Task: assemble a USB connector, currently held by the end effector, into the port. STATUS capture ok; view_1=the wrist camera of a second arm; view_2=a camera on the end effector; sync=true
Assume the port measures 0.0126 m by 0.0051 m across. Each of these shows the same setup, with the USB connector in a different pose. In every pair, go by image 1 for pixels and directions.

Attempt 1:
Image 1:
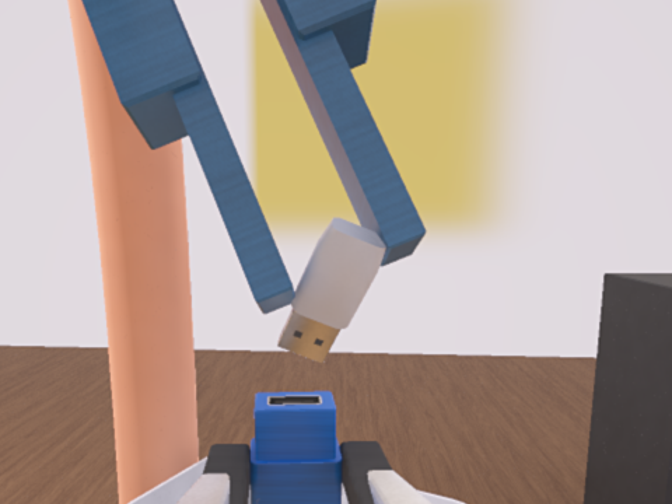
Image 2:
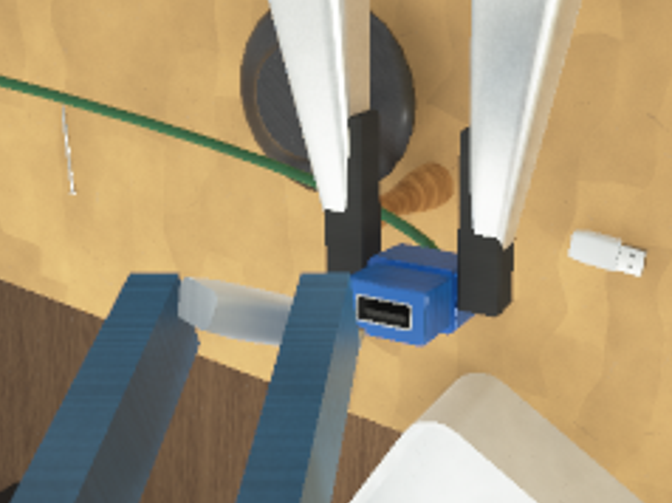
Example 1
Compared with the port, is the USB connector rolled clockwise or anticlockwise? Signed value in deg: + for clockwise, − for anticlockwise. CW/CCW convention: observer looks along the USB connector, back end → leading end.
4.7
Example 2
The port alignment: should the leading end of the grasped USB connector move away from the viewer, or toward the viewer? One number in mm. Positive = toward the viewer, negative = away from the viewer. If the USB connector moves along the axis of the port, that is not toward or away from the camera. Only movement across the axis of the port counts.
0.3
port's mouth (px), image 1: [294, 400]
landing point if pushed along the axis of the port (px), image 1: [300, 399]

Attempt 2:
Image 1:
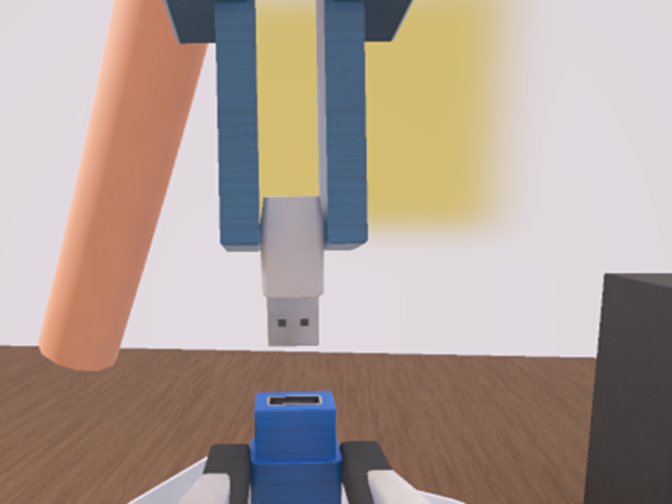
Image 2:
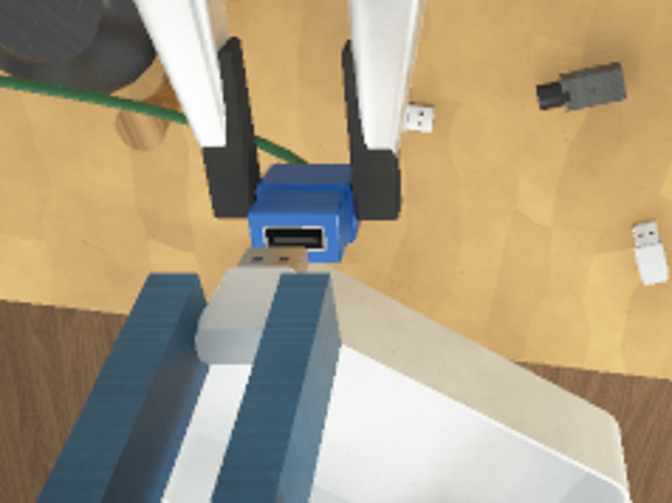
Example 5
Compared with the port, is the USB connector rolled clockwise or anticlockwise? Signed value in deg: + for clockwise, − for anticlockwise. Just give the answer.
-1.1
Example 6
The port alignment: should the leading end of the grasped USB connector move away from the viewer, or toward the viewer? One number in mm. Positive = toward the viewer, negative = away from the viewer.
-3.5
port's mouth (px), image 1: [294, 400]
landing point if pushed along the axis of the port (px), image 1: [293, 405]

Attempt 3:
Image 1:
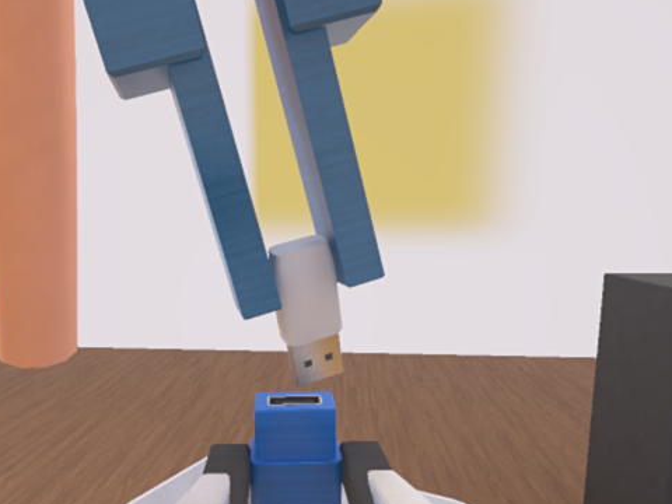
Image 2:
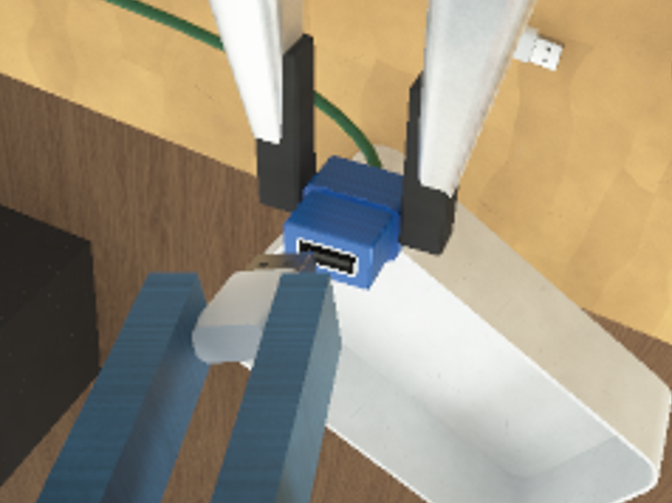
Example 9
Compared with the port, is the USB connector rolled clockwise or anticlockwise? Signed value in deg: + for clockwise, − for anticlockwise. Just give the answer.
-17.0
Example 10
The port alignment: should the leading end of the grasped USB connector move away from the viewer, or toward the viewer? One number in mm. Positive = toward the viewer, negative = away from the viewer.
-1.2
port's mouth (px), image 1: [294, 400]
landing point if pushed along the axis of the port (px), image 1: [318, 402]

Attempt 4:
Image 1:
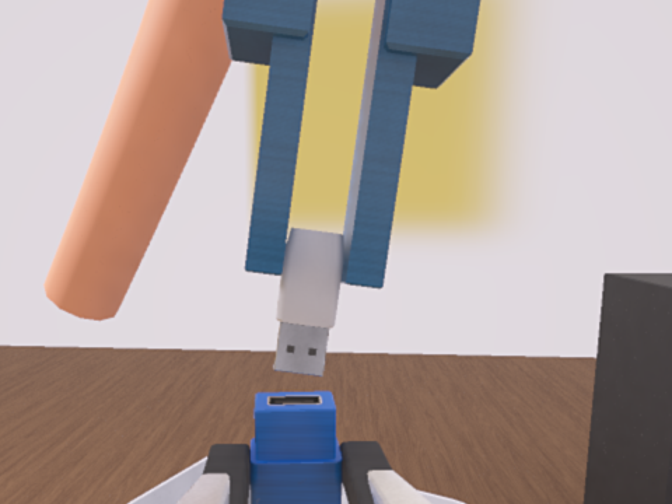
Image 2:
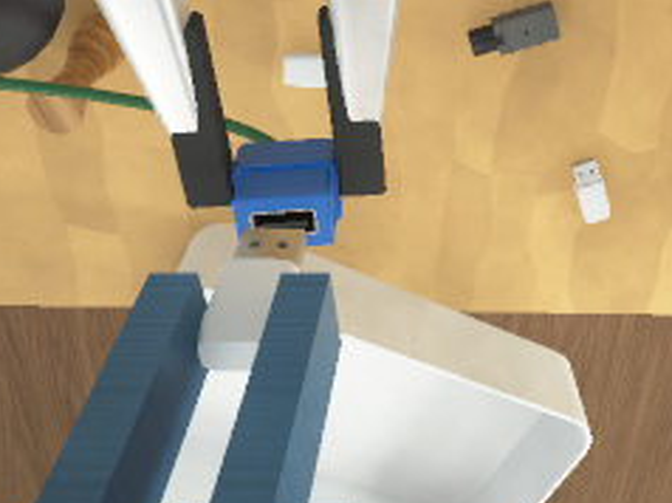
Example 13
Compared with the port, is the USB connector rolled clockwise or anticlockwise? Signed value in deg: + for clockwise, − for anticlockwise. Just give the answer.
1.1
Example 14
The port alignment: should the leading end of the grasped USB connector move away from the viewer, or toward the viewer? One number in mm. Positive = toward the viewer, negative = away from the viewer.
-1.3
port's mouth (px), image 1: [294, 400]
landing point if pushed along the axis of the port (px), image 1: [298, 402]

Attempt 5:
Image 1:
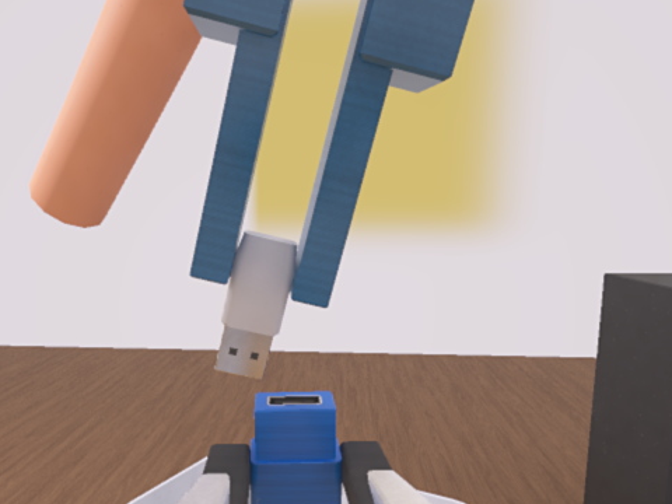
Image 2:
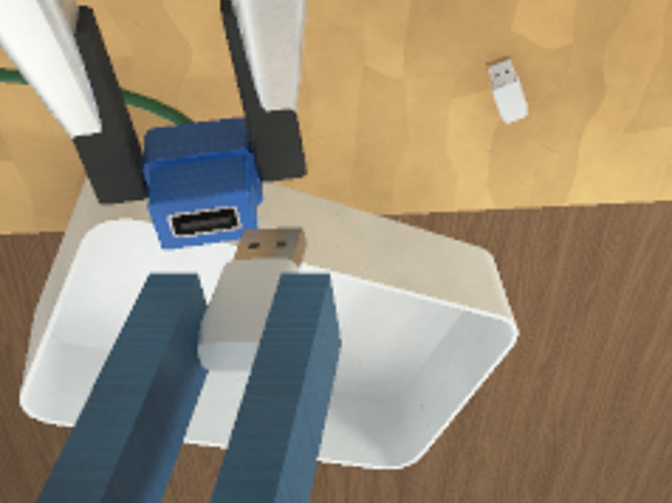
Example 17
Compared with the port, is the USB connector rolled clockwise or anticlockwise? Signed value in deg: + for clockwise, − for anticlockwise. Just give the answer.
-2.1
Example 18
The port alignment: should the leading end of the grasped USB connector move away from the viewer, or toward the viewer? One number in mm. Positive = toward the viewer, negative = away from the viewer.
0.8
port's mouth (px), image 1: [294, 400]
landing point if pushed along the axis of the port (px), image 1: [239, 400]
